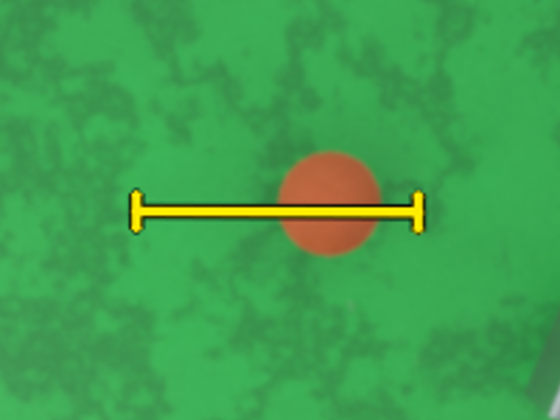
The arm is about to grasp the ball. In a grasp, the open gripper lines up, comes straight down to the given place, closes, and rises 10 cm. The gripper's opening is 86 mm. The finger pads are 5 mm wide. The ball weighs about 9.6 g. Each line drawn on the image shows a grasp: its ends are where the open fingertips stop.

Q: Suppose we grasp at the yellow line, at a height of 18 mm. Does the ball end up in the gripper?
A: Yes
